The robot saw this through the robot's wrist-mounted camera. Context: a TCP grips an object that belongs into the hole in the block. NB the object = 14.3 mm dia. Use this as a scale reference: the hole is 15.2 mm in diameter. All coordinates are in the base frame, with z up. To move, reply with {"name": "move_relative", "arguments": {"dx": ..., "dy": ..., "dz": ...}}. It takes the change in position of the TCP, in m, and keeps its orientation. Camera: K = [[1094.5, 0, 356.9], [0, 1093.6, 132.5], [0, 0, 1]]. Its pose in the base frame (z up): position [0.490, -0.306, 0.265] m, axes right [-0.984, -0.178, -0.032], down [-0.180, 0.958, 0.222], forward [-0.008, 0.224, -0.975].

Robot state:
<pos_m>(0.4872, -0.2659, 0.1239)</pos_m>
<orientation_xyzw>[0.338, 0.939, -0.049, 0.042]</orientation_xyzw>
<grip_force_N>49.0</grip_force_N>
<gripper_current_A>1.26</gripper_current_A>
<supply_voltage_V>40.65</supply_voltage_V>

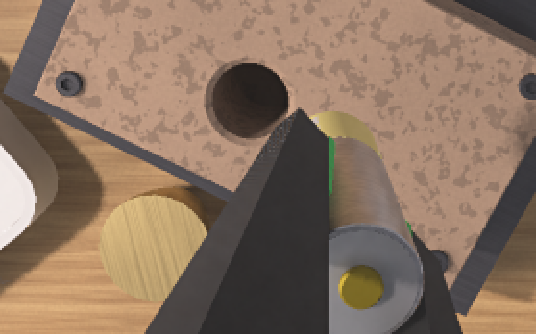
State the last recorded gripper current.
1.26 A

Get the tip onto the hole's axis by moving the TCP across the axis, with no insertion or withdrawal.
{"name": "move_relative", "arguments": {"dx": 0.0180, "dy": 0.0038, "dz": 0.0000}}

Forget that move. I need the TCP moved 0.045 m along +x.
{"name": "move_relative", "arguments": {"dx": 0.0450, "dy": 0.0000, "dz": 0.0000}}
